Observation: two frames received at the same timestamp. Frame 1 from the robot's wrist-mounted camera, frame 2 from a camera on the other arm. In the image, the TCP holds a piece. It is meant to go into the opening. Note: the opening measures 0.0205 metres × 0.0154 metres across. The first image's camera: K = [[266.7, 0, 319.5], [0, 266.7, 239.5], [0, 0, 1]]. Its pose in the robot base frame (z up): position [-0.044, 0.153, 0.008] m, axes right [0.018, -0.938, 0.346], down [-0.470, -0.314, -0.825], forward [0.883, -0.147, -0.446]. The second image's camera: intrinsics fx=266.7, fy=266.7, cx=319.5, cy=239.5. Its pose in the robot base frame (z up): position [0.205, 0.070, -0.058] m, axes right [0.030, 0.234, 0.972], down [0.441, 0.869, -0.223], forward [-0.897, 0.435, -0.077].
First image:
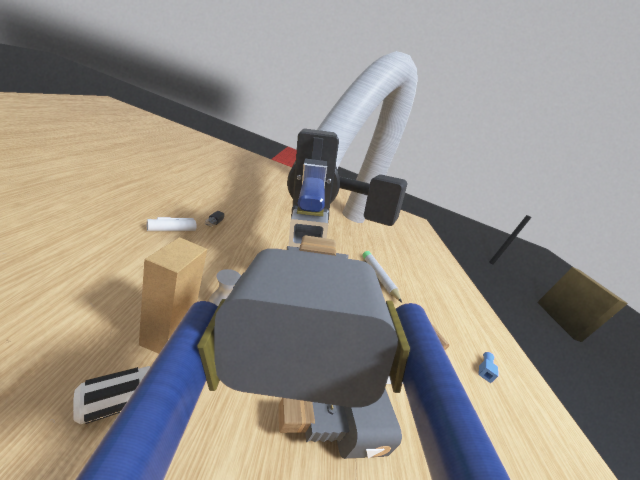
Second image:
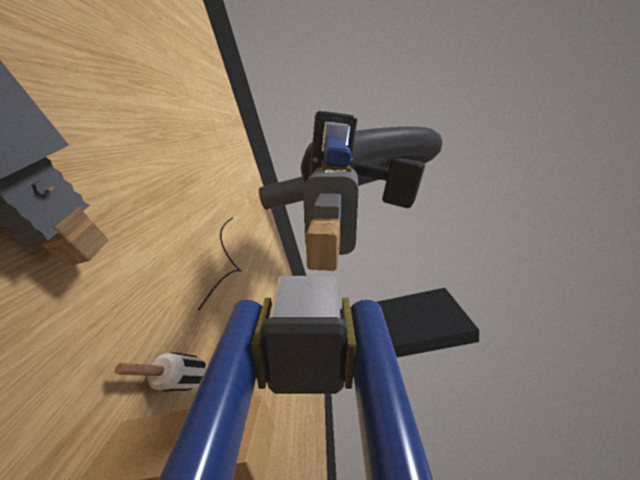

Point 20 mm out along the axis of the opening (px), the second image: [309, 275]
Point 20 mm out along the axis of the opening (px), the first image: [306, 248]
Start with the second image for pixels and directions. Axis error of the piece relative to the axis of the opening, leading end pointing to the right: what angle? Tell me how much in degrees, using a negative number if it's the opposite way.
-7
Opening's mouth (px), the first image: [308, 234]
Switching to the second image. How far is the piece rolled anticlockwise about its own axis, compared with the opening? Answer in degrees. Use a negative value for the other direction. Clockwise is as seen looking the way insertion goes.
-1
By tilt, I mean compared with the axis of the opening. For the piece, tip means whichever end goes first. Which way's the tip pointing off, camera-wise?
Toward the camera.
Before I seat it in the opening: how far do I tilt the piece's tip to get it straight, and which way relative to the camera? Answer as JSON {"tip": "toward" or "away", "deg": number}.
{"tip": "away", "deg": 3}
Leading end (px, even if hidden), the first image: [318, 248]
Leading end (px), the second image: [321, 252]
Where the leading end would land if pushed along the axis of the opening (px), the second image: [321, 290]
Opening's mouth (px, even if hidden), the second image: [308, 304]
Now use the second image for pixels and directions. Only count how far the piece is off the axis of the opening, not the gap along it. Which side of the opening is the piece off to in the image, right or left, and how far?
Right, 5 mm
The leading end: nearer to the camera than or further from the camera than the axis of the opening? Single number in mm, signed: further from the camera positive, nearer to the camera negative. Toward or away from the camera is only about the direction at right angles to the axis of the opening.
-7
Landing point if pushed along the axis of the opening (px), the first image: [318, 229]
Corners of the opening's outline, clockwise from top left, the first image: [294, 223], [323, 226], [321, 246], [292, 242]
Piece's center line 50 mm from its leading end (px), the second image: [330, 218]
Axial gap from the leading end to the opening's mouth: 28 mm
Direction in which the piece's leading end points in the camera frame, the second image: [-0.12, 0.40, -0.91]
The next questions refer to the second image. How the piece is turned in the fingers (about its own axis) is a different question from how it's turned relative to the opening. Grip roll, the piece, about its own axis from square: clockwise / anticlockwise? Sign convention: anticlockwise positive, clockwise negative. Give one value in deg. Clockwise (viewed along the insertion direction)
-7
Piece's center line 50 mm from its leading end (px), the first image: [312, 290]
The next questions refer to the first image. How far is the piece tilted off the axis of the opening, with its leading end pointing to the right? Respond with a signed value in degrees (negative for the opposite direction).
3
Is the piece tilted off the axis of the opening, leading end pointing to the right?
Yes
